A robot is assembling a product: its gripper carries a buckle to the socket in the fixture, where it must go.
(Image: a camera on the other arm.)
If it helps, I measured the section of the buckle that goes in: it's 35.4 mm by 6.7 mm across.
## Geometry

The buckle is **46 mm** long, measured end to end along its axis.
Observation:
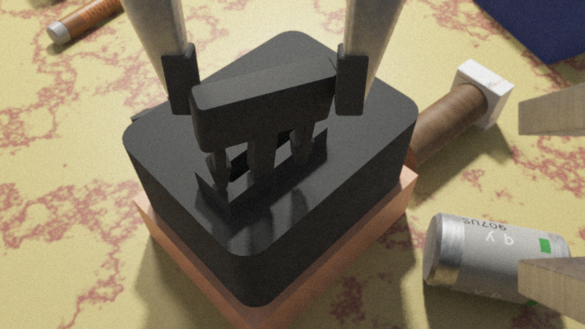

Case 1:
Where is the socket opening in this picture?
(263, 148)

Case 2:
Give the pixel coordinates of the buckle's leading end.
(260, 168)

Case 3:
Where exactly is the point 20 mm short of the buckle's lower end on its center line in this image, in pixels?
(262, 136)

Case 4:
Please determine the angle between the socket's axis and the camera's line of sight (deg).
39.6

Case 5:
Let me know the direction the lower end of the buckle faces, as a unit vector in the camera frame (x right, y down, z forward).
[-0.09, 0.49, 0.86]

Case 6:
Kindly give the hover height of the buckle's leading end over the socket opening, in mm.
1.4

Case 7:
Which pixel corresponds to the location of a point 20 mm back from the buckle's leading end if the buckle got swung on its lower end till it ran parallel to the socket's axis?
(255, 128)

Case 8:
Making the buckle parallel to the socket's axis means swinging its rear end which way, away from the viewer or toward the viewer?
Away

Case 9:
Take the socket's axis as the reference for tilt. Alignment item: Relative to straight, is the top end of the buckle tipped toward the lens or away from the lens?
The top end is tipped 8.2° toward the lens.

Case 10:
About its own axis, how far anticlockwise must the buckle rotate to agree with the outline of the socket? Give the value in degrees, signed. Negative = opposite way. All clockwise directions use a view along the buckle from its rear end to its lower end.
21.8

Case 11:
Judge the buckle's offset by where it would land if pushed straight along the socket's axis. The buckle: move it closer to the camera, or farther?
Farther

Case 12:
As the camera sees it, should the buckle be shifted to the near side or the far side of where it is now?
the far side

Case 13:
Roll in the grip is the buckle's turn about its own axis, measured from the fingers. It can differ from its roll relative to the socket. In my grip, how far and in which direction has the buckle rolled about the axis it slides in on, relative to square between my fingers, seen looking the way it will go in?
22.9° counterclockwise

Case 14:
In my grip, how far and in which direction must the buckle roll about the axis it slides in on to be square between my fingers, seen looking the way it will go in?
22.9° clockwise

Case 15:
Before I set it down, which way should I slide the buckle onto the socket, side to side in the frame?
Right

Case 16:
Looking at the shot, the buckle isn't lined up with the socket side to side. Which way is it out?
Left

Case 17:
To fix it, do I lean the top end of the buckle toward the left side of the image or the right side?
Left side
